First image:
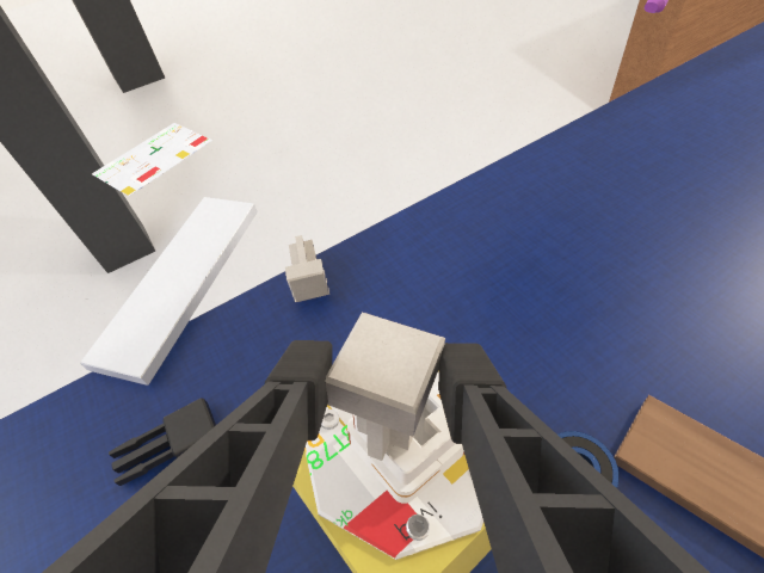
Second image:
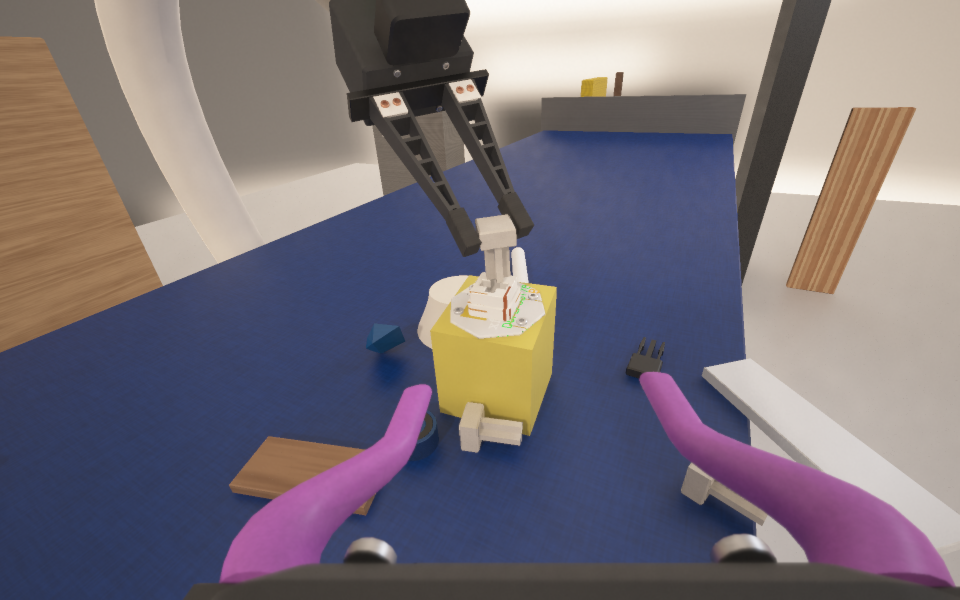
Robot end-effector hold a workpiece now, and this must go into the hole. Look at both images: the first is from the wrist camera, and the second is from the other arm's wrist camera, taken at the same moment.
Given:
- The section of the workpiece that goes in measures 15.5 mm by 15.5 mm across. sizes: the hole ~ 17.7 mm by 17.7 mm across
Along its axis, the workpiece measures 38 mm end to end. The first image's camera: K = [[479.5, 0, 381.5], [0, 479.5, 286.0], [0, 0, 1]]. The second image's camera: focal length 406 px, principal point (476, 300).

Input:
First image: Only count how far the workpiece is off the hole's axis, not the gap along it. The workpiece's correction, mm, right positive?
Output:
7 mm
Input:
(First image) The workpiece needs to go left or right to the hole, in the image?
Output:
Right
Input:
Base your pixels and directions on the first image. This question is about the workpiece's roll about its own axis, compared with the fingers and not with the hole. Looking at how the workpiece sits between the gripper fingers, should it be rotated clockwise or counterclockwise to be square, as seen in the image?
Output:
Counterclockwise
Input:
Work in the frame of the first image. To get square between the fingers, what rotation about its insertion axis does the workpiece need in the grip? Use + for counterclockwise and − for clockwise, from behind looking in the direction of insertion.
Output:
21°
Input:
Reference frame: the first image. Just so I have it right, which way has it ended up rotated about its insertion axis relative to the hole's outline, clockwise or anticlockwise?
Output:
Anticlockwise
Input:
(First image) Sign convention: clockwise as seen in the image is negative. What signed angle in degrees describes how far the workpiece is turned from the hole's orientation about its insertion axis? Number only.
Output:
28
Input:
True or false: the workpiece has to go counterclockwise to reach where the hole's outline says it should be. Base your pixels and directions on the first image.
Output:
False.
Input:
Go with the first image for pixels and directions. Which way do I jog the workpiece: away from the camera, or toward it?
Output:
away
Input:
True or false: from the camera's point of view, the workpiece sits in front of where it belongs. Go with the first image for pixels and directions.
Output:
True
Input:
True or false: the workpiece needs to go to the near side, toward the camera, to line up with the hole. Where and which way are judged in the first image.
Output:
False
